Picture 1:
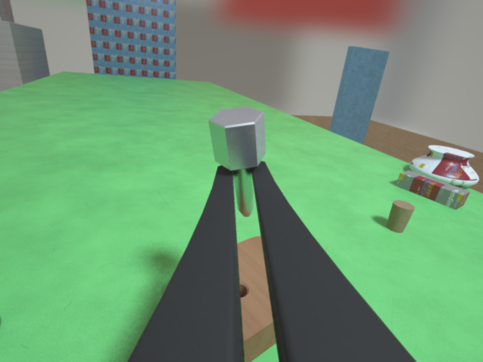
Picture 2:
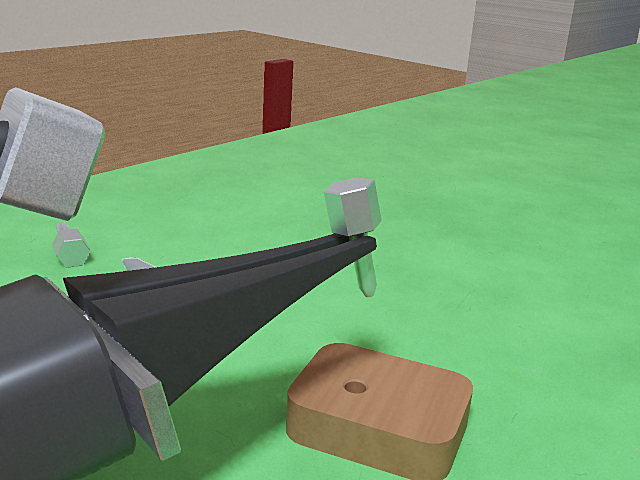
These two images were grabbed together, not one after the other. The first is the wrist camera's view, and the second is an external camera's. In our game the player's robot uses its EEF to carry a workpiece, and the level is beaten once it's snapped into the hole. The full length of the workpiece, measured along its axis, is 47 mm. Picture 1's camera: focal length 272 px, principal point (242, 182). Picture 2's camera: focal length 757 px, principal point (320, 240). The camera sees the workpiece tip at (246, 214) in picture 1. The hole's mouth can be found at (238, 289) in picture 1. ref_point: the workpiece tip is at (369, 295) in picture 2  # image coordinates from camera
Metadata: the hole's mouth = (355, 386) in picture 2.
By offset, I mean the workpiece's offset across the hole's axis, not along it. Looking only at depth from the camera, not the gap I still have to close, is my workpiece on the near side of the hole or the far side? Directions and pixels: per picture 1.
It's on the far side.

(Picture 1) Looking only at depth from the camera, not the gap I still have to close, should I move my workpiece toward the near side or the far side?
Toward the near side.

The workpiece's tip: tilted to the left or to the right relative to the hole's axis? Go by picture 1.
right

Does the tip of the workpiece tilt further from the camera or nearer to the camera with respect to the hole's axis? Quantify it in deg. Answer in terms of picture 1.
11 degrees further
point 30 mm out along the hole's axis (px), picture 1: (244, 240)
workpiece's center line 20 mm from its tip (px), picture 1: (242, 177)
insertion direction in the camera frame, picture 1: [-0.10, 0.91, 0.41]
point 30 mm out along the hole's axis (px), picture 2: (361, 323)
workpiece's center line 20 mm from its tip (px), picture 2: (361, 249)
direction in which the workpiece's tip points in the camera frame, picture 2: [0.19, 0.93, 0.33]
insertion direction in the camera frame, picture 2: [-0.06, 0.92, 0.39]
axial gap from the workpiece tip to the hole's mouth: 42.2 mm
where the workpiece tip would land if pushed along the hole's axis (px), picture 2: (360, 384)
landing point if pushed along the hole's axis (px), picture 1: (238, 284)
